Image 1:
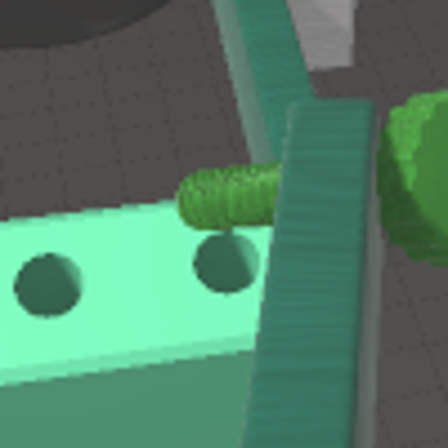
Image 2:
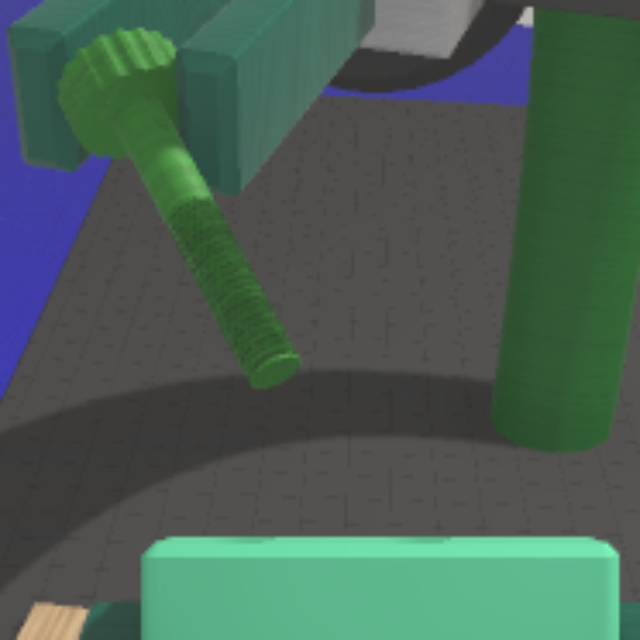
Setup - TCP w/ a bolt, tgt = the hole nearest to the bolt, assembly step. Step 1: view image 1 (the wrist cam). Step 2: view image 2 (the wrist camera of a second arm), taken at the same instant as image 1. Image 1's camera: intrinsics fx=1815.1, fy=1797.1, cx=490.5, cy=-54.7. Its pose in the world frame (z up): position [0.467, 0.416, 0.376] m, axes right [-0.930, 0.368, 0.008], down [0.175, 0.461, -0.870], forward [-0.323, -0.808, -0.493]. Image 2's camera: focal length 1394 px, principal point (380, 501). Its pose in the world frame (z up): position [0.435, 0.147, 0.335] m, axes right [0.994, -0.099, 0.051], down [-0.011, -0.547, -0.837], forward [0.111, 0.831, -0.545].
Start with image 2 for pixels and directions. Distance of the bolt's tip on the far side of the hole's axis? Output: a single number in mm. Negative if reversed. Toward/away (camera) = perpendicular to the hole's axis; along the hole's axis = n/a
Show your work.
Image 2: tip at (276, 373), hole at (241, 539)
Image 1: tip at (200, 201), hole at (226, 262)
Let g be the gap along the axis, d the offset away from image 2's camera, and s the offset to the right in image 2
s ≈ 3.6 mm
In image 2 it looks 17.1 mm out along the axis: 1.0 g + 0.05 d = 17.1
In image 1 it looks 5.3 mm out along the axis: 0.34 g - 0.86 d - 0.38 s = 5.3
Solving: g = 17.1 mm, d = -1.0 mm
=> -1.0
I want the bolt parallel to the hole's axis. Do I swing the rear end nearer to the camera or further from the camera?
nearer
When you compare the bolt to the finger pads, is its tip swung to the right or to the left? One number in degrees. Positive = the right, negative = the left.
40
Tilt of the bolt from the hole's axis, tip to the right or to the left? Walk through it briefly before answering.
Tip at (276, 373)
30 mm back along its center line: (158, 152)
If it were straight, that would be at (275, 79)
The difference has a component of 120.6 px to the left
At about 9.5 px/mm, that's 120.6 / 9.5 = 12.7 mm
Its rear end leans asin(12.7 / 30) = 25° that way, so its tip points to the right
=> right
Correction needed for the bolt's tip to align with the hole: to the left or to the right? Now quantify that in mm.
3.6 mm left
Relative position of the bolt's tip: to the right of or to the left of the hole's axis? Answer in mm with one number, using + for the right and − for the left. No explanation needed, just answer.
3.6
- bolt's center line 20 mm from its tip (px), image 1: (323, 189)
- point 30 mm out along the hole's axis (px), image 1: (249, 151)
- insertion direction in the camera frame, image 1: [-0.19, 0.49, 0.85]
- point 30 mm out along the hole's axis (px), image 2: (240, 249)
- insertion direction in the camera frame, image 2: [0.00, 1.00, 0.02]
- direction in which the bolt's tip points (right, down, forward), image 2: [0.45, 0.83, -0.31]
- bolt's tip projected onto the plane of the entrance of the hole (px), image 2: (276, 540)
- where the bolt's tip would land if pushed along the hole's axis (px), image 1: (191, 261)
